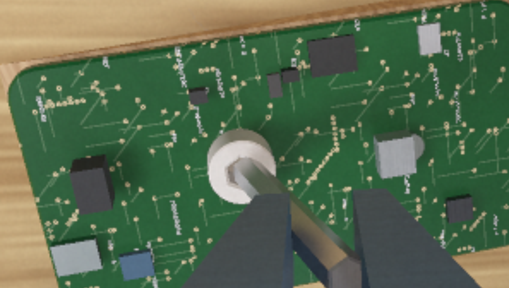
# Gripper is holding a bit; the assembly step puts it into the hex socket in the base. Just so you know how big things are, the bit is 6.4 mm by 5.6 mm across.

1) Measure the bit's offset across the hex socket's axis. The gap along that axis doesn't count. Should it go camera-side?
No.
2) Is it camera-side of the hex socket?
Yes.
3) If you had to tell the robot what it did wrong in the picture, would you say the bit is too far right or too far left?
I'd say it's too far right.
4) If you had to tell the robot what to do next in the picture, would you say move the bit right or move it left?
I'd say move it left.
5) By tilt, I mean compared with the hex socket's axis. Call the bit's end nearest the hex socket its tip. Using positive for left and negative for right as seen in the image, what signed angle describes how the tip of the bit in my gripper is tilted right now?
8.1°
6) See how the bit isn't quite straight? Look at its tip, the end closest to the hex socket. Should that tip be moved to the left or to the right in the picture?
Right
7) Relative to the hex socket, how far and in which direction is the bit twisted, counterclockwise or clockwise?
It's twisted 5.7° clockwise.
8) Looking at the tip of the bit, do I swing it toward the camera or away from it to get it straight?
Toward
